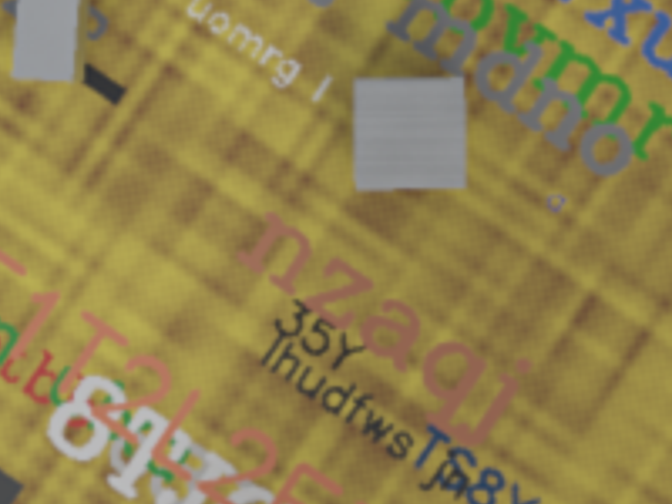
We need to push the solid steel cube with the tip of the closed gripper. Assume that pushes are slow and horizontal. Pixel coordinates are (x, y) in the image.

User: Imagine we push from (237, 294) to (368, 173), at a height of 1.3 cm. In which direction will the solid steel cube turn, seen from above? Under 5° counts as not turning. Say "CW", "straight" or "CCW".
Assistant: straight
